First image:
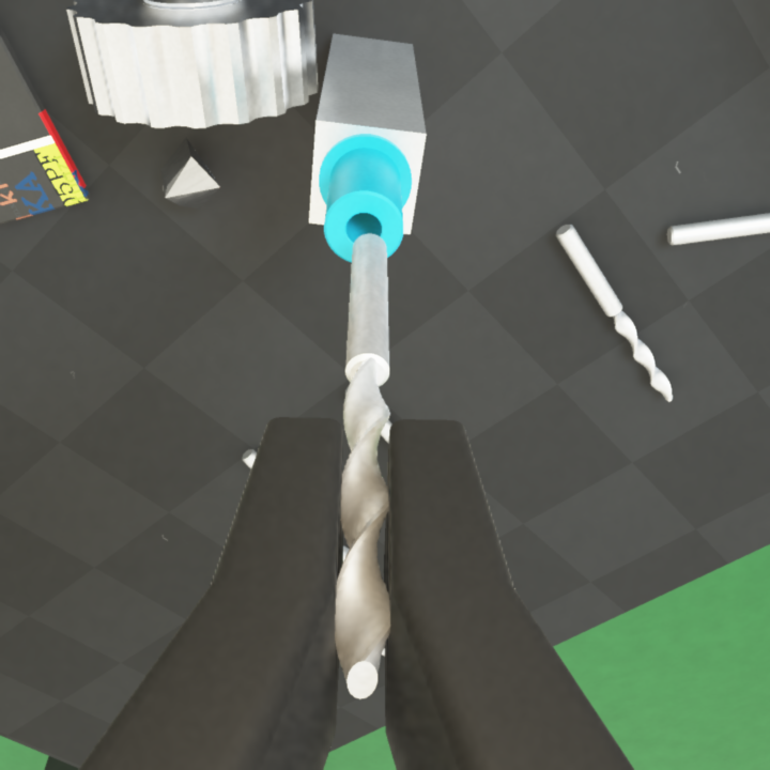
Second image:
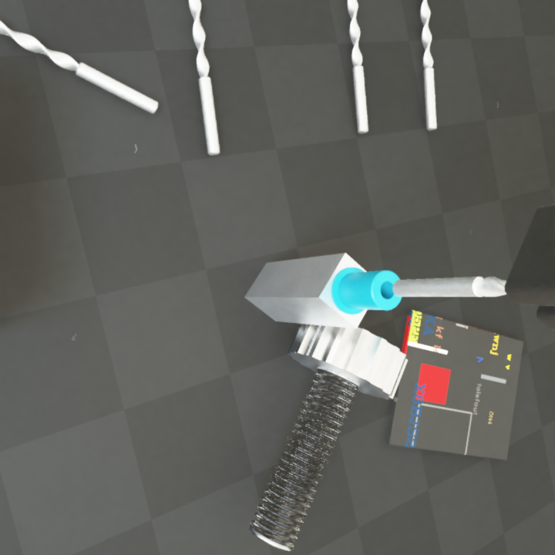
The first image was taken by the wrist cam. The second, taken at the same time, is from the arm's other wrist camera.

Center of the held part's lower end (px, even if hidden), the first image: (369,247)
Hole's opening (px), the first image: (363,230)
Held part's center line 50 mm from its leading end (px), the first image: (365,483)
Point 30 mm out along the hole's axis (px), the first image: (360,336)
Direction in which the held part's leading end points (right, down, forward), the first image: [-0.01, -0.61, 0.79]
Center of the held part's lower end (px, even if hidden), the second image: (398,288)
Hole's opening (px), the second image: (387,290)
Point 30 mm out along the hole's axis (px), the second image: (459,289)
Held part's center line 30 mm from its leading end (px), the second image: (475,286)
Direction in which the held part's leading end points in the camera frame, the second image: [-0.46, 0.03, 0.89]
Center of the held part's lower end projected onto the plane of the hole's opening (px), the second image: (385,288)
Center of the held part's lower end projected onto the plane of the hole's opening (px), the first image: (369,230)
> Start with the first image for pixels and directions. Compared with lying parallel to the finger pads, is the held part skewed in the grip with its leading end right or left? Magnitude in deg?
0°
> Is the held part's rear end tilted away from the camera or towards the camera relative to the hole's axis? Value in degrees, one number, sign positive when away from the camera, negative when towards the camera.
0
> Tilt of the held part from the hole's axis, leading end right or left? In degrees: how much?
0°
